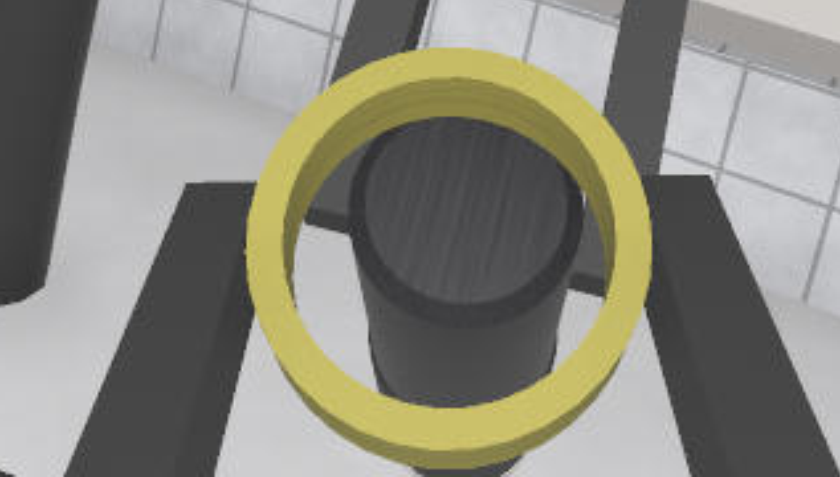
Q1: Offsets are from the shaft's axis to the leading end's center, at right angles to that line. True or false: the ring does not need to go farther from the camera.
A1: False

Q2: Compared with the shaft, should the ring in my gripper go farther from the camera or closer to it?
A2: It should go farther from the camera.

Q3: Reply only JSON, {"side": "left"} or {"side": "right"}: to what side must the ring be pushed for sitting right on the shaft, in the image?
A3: {"side": "right"}

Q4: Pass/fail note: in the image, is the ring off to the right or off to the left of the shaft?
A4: Off to the left

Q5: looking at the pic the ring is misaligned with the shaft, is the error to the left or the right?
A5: to the left
